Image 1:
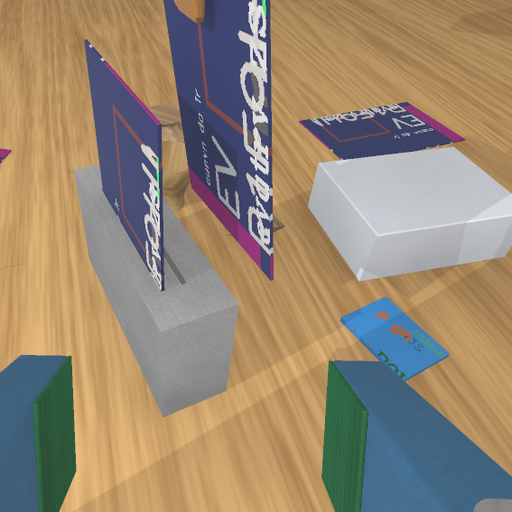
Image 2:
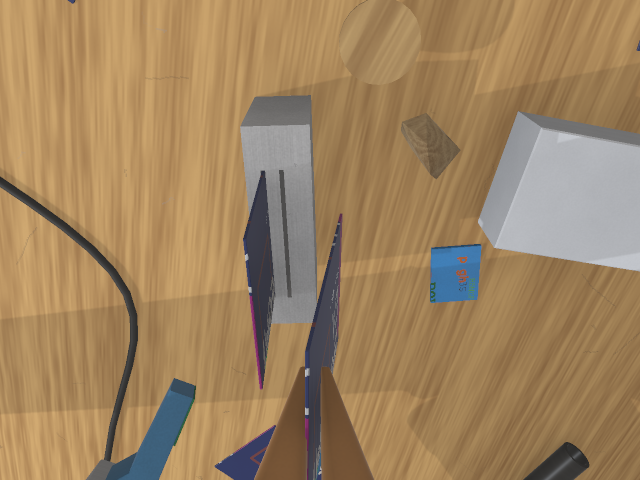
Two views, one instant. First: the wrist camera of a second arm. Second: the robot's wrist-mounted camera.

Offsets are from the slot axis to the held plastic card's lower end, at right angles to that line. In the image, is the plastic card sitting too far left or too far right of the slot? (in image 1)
Right
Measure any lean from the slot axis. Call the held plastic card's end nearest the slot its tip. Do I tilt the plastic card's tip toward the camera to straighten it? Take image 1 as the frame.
No.
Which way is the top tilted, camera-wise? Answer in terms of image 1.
Away from the camera.
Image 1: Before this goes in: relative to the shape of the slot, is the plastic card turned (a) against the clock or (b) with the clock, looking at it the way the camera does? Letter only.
b
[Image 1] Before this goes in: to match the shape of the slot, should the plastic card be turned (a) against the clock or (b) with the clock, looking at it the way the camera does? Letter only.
a
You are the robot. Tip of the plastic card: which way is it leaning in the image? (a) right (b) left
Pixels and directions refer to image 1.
a
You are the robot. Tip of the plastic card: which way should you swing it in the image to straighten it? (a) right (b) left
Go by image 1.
b
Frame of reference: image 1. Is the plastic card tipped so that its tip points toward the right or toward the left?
Its tip points toward the right.
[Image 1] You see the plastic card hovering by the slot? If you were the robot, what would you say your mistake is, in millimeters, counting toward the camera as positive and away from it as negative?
+5.2 mm
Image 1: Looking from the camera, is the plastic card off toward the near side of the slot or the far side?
Near side
